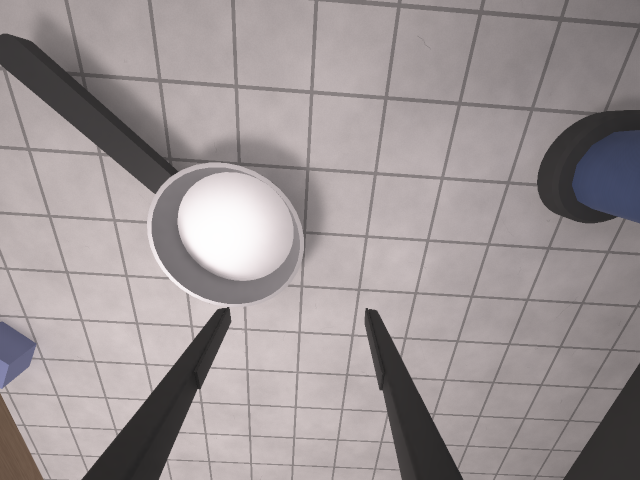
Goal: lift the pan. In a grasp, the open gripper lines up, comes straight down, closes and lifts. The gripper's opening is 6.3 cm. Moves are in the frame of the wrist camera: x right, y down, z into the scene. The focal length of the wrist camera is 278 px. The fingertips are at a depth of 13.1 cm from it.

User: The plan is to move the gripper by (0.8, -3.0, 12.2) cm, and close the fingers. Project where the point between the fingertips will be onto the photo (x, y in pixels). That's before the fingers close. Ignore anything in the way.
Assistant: (317, 245)

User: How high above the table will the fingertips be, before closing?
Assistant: 1.5 cm

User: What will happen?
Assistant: It swings in the fingers, since they grip too far from its center of mass.
